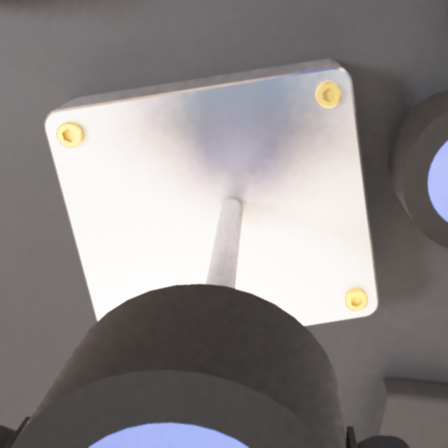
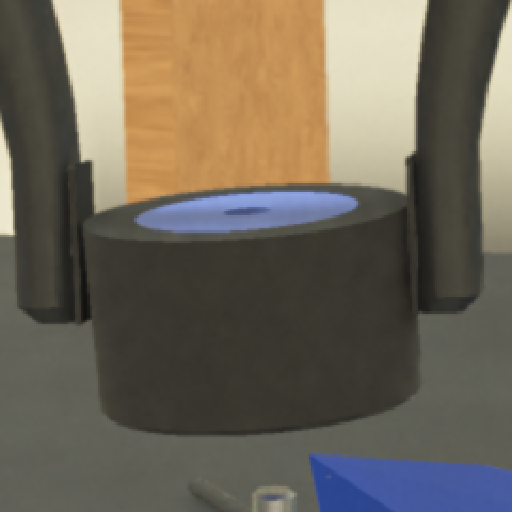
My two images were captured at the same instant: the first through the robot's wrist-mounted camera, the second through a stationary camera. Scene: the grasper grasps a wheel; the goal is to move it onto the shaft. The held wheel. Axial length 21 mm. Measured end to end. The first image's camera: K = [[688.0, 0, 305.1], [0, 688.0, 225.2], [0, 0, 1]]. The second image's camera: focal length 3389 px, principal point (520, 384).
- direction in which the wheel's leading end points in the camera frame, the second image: [0.06, 0.97, 0.22]
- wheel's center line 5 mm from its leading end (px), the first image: (198, 431)
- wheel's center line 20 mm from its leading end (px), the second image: (247, 222)
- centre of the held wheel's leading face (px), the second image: (262, 399)
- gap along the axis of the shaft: 11.7 mm
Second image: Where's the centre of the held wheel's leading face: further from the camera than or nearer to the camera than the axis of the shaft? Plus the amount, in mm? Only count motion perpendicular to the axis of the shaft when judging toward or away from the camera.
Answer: nearer, 4.9 mm
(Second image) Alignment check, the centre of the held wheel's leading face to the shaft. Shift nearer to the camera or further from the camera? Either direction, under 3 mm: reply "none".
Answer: further
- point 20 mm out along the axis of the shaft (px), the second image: (268, 317)
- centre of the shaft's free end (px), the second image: (273, 490)
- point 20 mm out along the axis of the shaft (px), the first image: (201, 412)
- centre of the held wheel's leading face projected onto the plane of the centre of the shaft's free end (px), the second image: (265, 501)
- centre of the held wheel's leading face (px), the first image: (203, 408)
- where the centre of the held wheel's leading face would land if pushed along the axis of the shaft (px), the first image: (210, 362)
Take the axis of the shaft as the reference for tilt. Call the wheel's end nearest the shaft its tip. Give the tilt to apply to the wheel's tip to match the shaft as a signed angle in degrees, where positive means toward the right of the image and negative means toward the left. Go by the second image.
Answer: -3°
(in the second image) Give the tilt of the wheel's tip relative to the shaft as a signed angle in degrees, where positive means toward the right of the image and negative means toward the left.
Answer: +3°
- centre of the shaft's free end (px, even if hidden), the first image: (213, 332)
